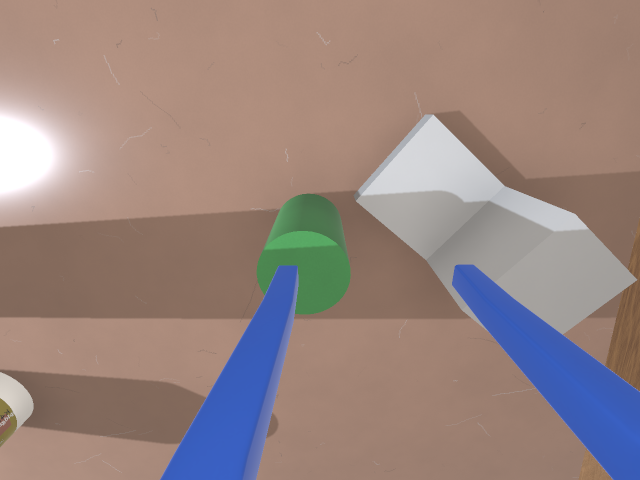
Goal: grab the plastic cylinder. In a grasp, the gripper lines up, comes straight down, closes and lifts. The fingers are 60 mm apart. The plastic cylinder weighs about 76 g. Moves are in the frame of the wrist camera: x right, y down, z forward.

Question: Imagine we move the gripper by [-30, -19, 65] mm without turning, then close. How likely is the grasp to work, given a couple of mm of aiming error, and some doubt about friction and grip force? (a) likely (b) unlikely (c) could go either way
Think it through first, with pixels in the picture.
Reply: Open fingertips: [255, 231] and [356, 231]
Their height above the table: 10 mm
Way in: clear.
The fingers overlap it by 55 mm from their tips.
Width at the pads: 40 mm
Once gripped, the pads press on it head-on.
Weight: about 76 g
Center of mass: [306, 245], 0 mm horizontally from the middle of where it's gripped
The pads can hold that.
Answer: a

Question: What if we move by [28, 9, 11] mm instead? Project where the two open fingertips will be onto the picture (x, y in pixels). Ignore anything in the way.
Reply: [365, 293] and [508, 293]

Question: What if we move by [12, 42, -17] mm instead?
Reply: [329, 407] and [509, 407]
